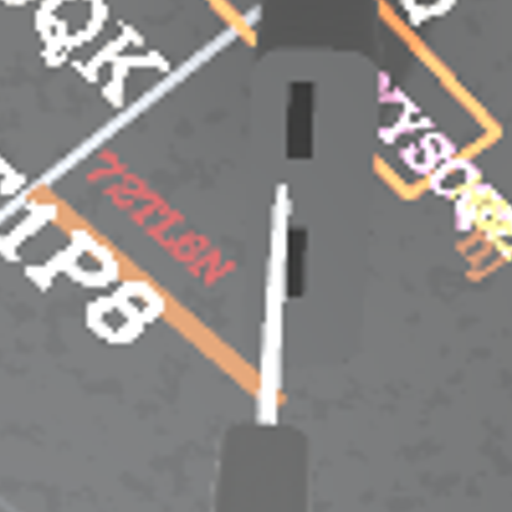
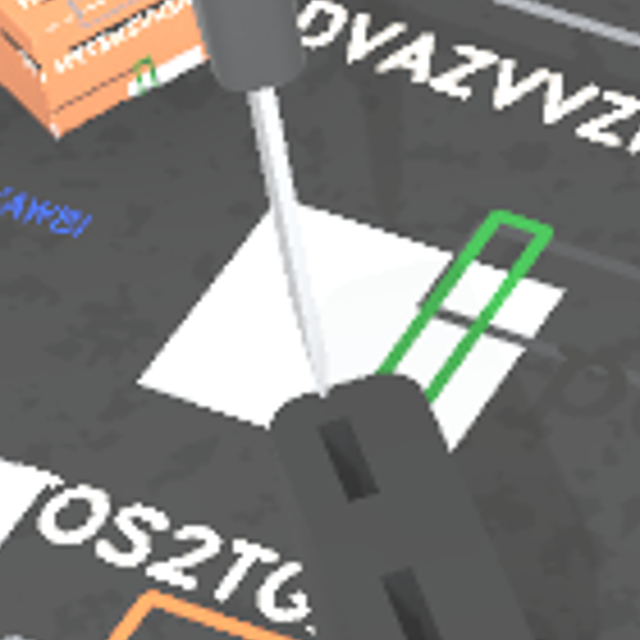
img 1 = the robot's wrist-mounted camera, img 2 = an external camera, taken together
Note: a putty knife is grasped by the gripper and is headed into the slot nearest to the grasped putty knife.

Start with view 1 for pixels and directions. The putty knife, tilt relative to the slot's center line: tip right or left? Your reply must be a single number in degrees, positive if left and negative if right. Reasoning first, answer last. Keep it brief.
Tip at [280, 204]
50 mm back along its center line: [264, 453]
If it were straight, that would be at [264, 454]
The difference has a component of 0.0 px left
At about 9.11 px/mm, that's 0.0 / 9.11 = 0.0 mm
Its back end leans asin(0.0 / 50) = 0° that way
So: 0
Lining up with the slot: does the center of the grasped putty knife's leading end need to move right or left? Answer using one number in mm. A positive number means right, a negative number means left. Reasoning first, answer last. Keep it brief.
Tip at [280, 204], slot at [300, 121]
Gap along the axis ≈ 18.4 mm
Pushed straight in, it lands at [285, 137]
Its miss has a component of 14.0 px left
Scale that way ≈ 6.59 px/mm
Offset = 14.0 / 6.59 = 2.1 mm
So: 2.1
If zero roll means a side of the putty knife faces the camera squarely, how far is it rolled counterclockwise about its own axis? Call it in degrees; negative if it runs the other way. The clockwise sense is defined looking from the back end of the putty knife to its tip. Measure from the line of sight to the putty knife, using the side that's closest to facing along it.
-2
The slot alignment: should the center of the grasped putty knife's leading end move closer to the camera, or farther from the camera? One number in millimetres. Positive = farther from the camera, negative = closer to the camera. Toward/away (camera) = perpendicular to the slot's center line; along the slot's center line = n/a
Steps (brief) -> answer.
View 1: tip at [280, 204], slot at [300, 121]
View 2: tip at [317, 378], slot at [348, 459]
Let g be the gap along the axis, d the offset away from view 1's camera, and s the offset to the right in view 1
s ≈ -2.1 mm
In view 1 it looks 11.8 mm out along the axis: 0.5 g + 0.87 d + 0.01 s = 11.8
In view 2 it looks 10.0 mm out along the axis: 0.68 g - 0.73 d + 0.11 s = 10.0
Solving: g = 18.3 mm, d = 3.1 mm
So: -3.1
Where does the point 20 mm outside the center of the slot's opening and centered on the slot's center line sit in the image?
[296, 193]
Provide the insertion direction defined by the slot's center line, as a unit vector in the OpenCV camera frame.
[-0.01, -0.49, 0.87]
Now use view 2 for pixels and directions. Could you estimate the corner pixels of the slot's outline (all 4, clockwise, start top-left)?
[316, 425], [347, 416], [379, 492], [348, 502]
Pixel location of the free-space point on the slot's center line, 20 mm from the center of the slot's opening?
[326, 346]
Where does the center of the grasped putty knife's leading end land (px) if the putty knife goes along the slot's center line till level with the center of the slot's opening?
[338, 481]
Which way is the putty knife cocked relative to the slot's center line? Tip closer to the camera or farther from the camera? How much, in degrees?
0 degrees
